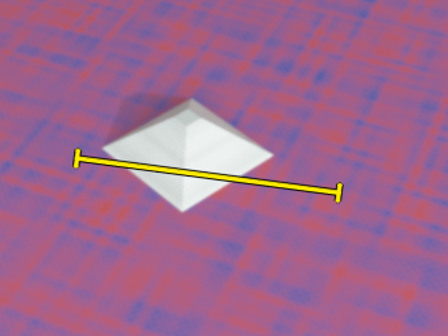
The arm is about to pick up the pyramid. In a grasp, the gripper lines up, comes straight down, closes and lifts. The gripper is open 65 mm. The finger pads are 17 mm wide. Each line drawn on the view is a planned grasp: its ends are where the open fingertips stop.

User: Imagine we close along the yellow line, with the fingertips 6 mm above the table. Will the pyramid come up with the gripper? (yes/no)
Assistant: no
